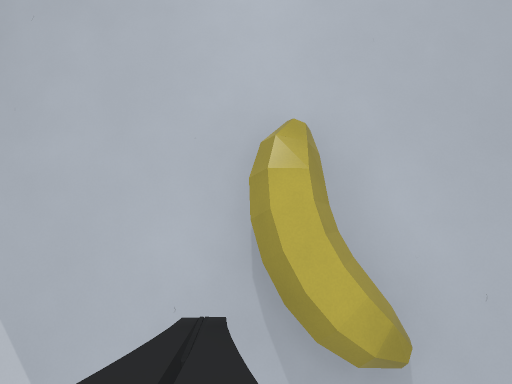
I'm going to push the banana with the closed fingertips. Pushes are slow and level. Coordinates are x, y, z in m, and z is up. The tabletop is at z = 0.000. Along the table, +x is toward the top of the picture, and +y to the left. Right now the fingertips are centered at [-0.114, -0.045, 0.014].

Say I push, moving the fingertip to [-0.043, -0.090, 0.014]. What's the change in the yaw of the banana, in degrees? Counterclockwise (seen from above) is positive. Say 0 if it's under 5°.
-35
